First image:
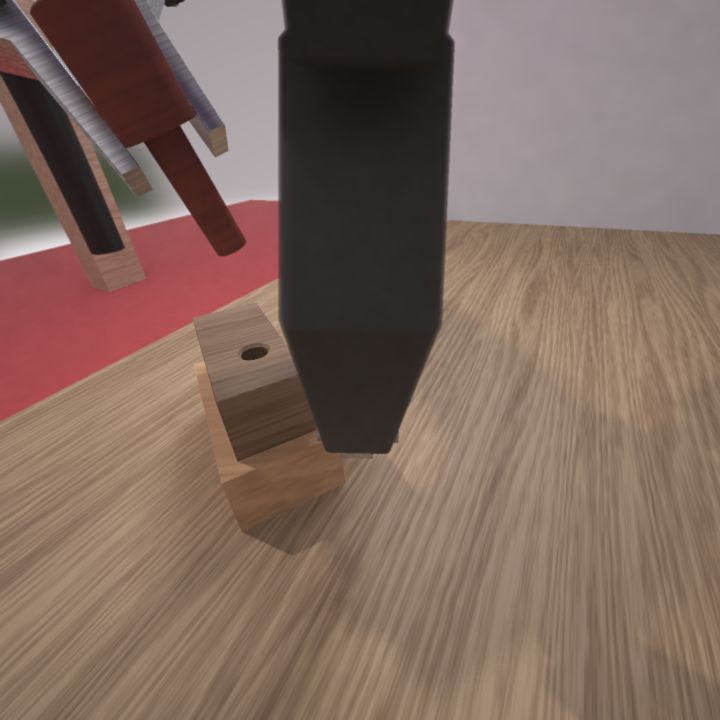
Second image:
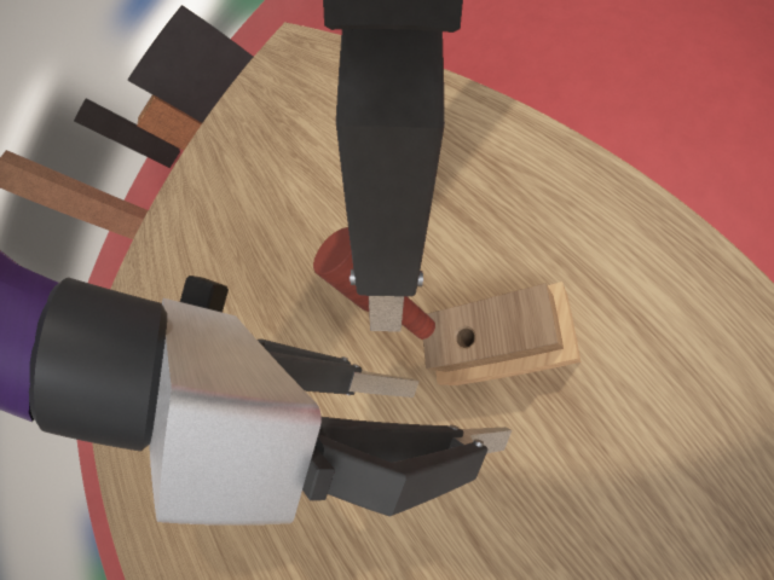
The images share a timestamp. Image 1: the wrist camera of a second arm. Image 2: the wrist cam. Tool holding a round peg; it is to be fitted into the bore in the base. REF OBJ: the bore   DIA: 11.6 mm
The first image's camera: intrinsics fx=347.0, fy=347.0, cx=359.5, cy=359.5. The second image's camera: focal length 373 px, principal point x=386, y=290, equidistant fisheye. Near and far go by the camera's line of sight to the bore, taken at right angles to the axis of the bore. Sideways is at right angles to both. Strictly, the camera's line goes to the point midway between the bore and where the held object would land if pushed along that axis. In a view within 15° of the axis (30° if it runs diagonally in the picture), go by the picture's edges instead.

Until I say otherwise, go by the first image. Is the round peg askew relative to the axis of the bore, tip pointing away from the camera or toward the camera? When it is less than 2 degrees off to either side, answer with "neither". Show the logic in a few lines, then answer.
If it were straight, the round peg would be seen about 77° from end-on
It's seen about 72° from end-on
Its tail end leans 77 - 72 = 5° toward the camera, so its tip points away from the camera
Final answer: away

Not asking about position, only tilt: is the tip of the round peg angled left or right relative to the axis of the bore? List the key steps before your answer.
Tip at x=232, y=247
50 mm back along its center line: x=126, y=75
If it were straight, that would be at x=186, y=65
The difference has a component of 61.5 px left
At about 4.06 px/mm, that's 61.5 / 4.06 = 15.1 mm
Its tail end leans asin(15.1 / 50) = 18° that way, so its tip points right
Final answer: right

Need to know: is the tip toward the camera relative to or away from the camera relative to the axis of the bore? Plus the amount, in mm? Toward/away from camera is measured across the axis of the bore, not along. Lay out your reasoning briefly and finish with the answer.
The first image: tip at x=232, y=247, bore at x=253, y=351
The second image: tip at x=425, y=328, bore at x=464, y=337
Let g be the gap along the axis, d the offset away from the first image's camera, and s the offset to the right in the first image
s ≈ 1.7 mm
In the first image it looks 37.7 mm out along the axis: 0.87 g + 0.49 d = 37.7
In the second image it looks 19.2 mm out along the axis: 0.39 g - 0.84 d - 0.38 s = 19.2
Solving: g = 44.9 mm, d = -2.8 mm
Final answer: toward, 2.8 mm
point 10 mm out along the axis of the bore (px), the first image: x=248, y=331
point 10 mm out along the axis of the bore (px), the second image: x=458, y=335
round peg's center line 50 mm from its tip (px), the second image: x=359, y=271
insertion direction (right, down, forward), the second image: [0.54, 0.25, 0.80]
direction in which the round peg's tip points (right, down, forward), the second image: [0.59, 0.52, 0.62]
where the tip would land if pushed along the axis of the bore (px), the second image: x=460, y=340
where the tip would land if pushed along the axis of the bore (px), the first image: x=258, y=353
